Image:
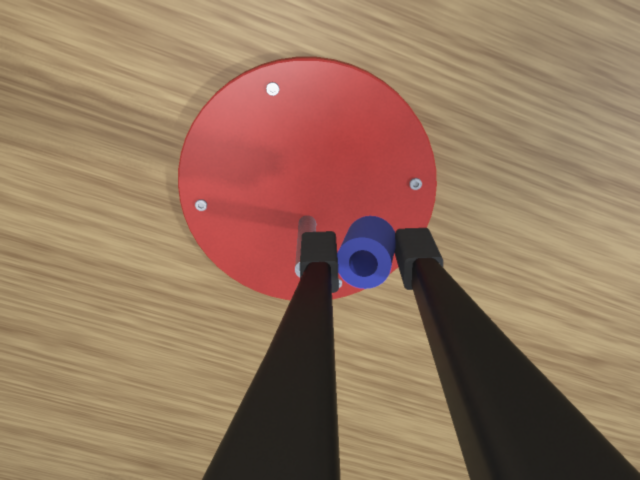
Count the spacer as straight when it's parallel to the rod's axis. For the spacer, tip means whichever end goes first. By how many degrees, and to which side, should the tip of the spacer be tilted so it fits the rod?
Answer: 12° to the left

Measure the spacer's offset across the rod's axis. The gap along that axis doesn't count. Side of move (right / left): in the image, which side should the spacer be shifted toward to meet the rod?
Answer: Left

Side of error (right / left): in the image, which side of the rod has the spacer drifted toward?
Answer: Right

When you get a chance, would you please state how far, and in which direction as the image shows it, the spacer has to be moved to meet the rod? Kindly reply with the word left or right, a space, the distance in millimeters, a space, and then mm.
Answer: left 20.4 mm

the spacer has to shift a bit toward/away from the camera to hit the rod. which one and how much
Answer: away, 11.5 mm

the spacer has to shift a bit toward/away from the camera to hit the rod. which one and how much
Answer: away, 11.5 mm

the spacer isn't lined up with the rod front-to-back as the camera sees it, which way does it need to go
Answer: back, away from the camera

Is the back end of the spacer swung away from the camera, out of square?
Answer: No

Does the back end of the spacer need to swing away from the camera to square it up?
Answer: Yes
